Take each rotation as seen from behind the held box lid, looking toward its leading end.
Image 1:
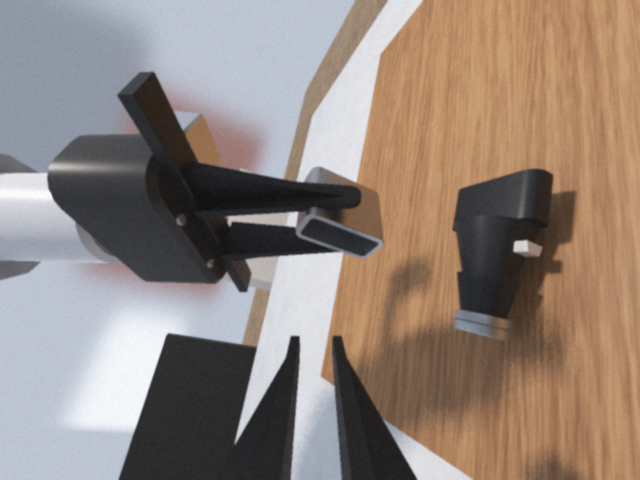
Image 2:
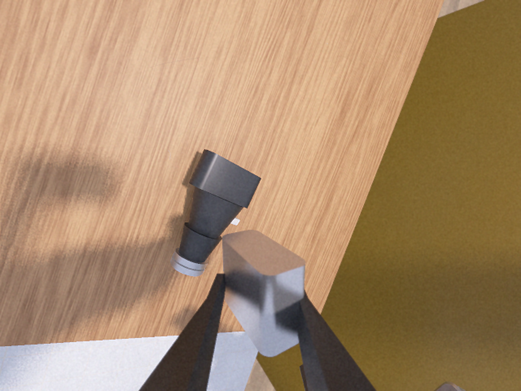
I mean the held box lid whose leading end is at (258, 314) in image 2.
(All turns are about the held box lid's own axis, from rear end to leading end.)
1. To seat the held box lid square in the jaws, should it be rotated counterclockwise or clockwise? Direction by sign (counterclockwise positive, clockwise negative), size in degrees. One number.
-30.0

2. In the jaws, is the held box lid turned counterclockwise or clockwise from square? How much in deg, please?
counterclockwise, 30.0 degrees
